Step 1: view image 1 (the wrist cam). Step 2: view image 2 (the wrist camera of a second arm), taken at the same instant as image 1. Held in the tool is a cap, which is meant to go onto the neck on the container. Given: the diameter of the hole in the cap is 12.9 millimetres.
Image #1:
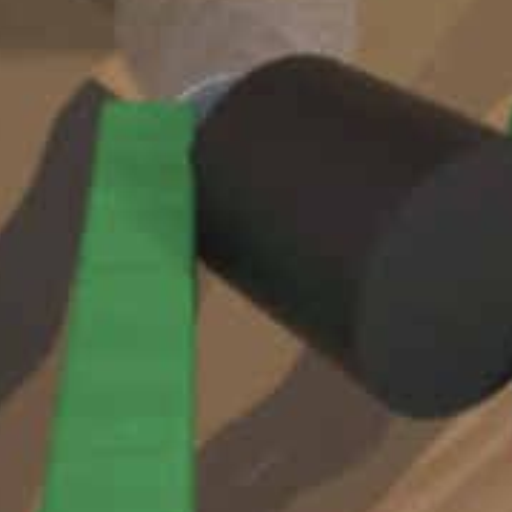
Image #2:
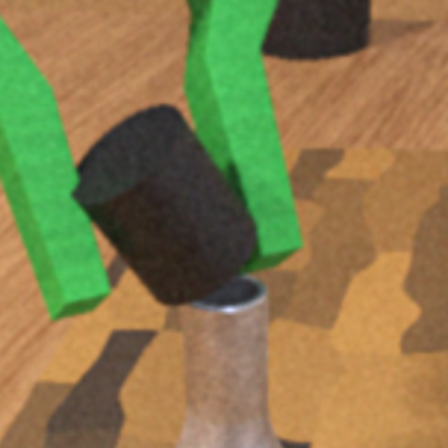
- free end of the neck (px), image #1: (239, 153)
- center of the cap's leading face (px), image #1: (285, 172)
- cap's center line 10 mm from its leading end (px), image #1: (377, 227)
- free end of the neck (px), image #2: (223, 290)
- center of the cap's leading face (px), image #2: (203, 259)
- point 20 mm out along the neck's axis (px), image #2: (219, 143)
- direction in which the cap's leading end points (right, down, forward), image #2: [0.56, 0.57, 0.60]
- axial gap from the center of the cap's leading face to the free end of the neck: 5.4 mm
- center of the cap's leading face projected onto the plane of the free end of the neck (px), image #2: (205, 297)
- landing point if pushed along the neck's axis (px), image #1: (281, 144)
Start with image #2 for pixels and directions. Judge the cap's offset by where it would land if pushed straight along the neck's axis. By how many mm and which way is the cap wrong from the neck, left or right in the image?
2.5 mm left
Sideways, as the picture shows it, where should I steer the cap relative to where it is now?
Further right
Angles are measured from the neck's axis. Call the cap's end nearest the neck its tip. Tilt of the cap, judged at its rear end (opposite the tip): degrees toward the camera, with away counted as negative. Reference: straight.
13°
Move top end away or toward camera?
away
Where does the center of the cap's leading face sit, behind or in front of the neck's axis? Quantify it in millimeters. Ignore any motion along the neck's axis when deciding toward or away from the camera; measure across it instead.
1.8 mm in front
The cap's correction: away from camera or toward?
Away from the camera.
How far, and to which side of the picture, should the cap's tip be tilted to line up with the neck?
29° to the left
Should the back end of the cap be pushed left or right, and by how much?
Right, 29°
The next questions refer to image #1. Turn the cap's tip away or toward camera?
away
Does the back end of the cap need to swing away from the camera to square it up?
No
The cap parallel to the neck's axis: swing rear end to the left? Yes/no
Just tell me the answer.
yes
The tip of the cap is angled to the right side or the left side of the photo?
It is angled to the left side.
